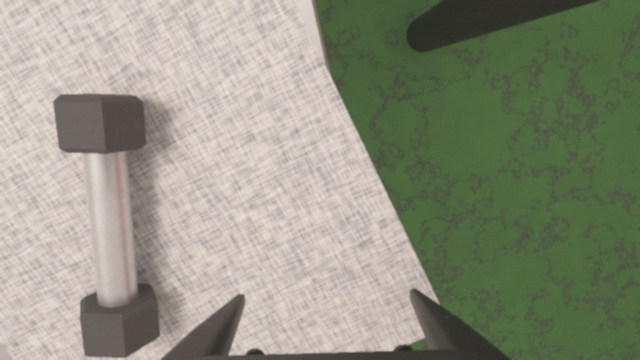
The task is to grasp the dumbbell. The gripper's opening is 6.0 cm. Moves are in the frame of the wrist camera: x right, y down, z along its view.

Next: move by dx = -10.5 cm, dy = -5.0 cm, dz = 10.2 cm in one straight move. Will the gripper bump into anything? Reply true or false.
true

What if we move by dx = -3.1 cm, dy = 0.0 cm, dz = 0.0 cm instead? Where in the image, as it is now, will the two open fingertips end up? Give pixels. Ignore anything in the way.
(160, 299) and (324, 294)

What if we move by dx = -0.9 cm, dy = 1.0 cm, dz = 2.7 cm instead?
(235, 302) and (374, 298)

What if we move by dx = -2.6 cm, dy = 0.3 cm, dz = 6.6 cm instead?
(220, 268) and (333, 265)

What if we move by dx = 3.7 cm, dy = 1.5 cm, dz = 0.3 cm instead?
(345, 338) and (507, 333)
